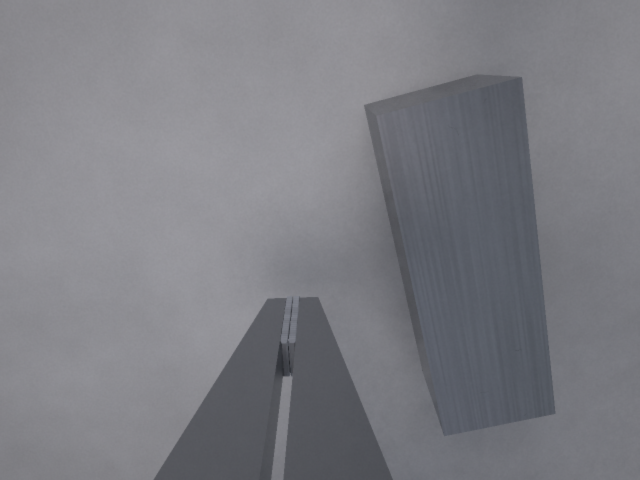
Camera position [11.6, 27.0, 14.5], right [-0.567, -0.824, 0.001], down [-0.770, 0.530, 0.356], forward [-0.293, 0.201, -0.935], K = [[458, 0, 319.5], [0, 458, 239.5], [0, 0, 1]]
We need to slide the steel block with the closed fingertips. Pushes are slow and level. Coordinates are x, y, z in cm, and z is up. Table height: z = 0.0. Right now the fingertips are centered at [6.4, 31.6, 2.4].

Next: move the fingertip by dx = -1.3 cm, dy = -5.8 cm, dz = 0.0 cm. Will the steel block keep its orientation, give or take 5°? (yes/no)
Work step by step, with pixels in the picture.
The push goes from [294, 311] to [487, 244].
In the picture, it goes mostly right.
The center of mass is at [460, 260]. Projected to the push's height, it's at [467, 270].
The push's line passes above the center of mass.
Pushing right, above the center of mass, turns it clockwise.
Answer: no
